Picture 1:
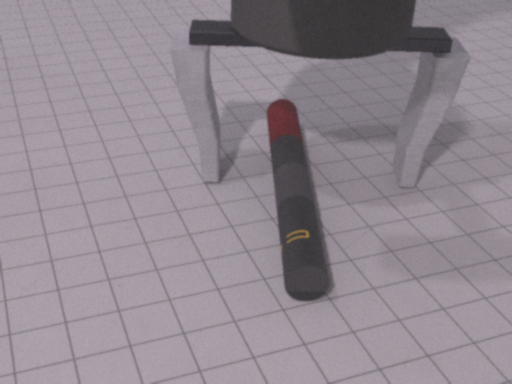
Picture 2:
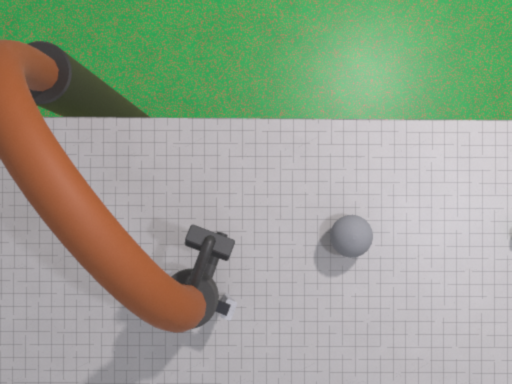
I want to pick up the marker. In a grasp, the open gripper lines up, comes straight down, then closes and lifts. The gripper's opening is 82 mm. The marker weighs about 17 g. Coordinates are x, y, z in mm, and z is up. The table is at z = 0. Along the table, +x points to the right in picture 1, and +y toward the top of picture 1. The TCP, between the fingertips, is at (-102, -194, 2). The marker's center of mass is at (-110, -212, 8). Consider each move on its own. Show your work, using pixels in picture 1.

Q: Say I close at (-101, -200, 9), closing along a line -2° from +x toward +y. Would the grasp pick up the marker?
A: Open fingertips: (220, 162) and (400, 170)
Their height above the table: 9 mm
Way in: clear.
The fingers overlap it by 7 mm from their tips.
Width at the pads: 16 mm
Once gripped, the pads press on it about 5° from head-on.
Weight: about 17 g
Center of mass: (291, 181), 13 mm horizontally from the middle of where it's gripped
The pads can hold that.
Answer: Yes

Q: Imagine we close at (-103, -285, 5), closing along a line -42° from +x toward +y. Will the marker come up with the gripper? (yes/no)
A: Open fingertips: (235, 248) and (420, 356)
Their height above the table: 5 mm
Way in: clear.
The fingers overlap it by 11 mm from their tips.
They meet a corner or a slope.
That's too steep for friction to hold.
Answer: no
